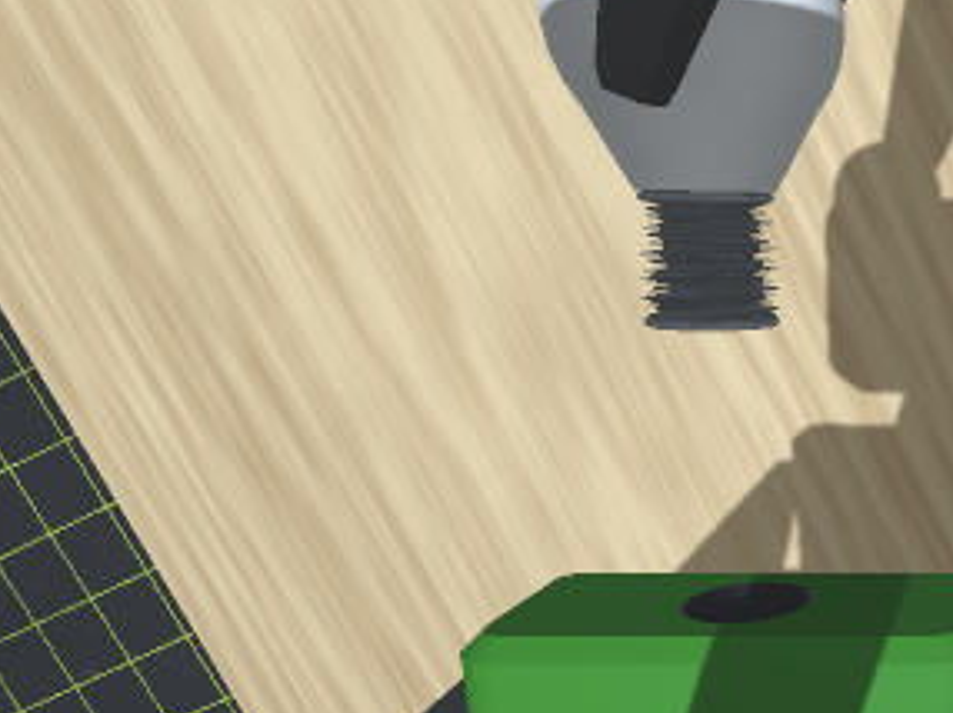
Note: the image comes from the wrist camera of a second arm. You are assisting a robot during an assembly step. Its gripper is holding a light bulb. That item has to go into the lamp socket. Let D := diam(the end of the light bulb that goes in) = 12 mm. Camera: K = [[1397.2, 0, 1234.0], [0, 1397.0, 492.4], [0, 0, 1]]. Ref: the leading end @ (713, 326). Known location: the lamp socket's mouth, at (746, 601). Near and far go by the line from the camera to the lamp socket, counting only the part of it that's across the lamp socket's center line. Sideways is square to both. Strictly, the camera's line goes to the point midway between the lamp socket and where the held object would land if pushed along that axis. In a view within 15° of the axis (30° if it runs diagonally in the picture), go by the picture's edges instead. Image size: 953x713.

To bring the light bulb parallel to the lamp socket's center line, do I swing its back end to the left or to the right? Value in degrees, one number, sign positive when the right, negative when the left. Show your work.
Leading end at (713, 326)
20 mm back along its center line: (701, 98)
If it were straight, that would be at (691, 97)
The difference has a component of 9.9 px to the right
At about 12.15 px/mm, that's 9.9 / 12.15 = 0.8 mm
Its back end leans asin(0.8 / 20) = 2° that way, so its leading end points to the left
So: -2
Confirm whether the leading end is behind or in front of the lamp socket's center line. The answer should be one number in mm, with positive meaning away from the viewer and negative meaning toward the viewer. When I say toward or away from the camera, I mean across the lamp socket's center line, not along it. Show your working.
Leading end at (713, 326), lamp socket at (746, 601)
Gap along the axis ≈ 28.5 mm
Pushed straight in, it lands at (741, 621)
Its miss has a component of 18.3 px toward the viewer
Scale that way ≈ 3.24 px/mm
Offset = 18.3 / 3.24 = 5.6 mm
So: -5.6
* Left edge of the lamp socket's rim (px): (679, 609)
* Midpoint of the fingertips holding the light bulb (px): (702, 101)
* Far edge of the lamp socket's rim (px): (745, 583)
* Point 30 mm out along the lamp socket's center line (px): (718, 302)
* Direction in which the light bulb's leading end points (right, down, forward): [-0.02, 0.98, 0.20]
